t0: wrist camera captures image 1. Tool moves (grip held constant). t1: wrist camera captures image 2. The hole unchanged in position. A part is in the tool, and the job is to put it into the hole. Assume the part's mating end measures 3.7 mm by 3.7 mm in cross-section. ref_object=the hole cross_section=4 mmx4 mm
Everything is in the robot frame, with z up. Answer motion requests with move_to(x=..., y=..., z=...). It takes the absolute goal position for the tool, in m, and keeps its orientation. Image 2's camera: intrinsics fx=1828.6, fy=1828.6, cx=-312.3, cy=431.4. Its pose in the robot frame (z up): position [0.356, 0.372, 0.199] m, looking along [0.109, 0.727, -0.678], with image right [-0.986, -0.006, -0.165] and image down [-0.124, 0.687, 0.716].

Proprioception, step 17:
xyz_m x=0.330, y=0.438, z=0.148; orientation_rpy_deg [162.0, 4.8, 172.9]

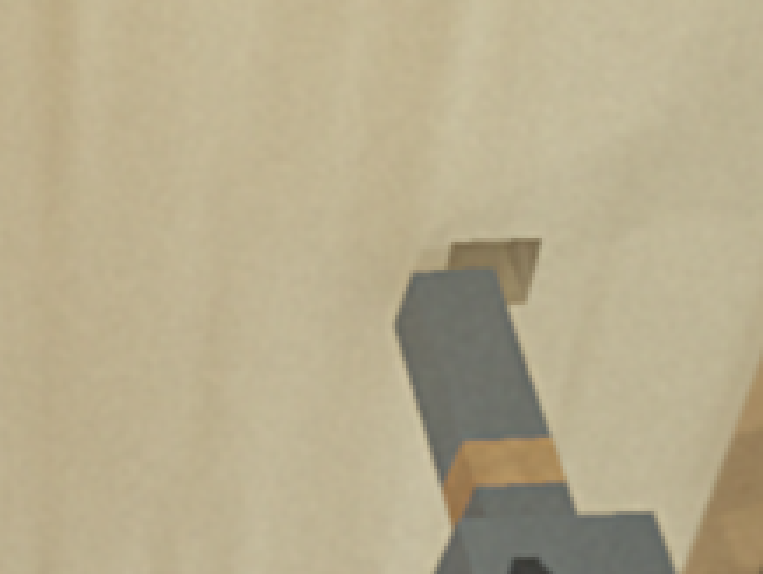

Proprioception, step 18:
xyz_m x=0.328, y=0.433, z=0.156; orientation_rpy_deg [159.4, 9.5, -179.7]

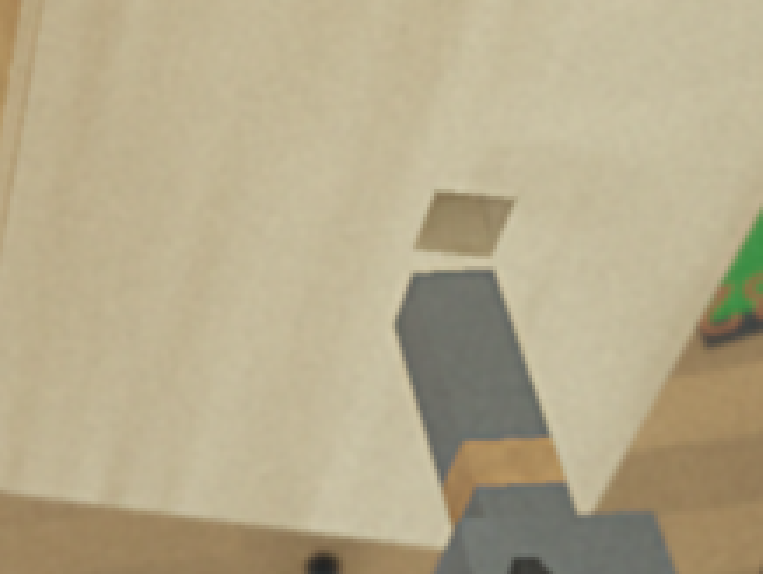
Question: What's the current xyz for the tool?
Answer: x=0.328, y=0.433, z=0.156
